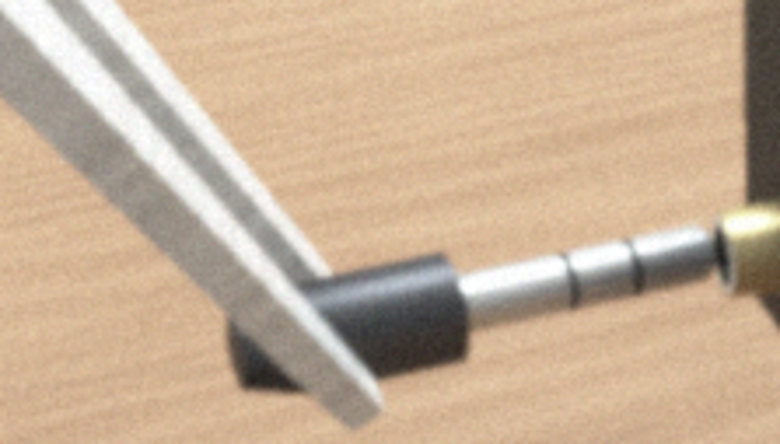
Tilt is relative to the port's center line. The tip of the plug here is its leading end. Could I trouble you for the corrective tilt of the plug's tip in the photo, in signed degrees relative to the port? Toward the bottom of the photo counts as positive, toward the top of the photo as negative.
+4°

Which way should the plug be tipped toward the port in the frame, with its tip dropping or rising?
dropping

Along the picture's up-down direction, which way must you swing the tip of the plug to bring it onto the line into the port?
Downward

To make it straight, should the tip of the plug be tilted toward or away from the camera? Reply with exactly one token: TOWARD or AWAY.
TOWARD

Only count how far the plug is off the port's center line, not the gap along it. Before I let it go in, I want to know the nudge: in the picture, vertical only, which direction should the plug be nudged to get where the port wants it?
Down

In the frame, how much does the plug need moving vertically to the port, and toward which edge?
0.6 mm, toward the bottom edge
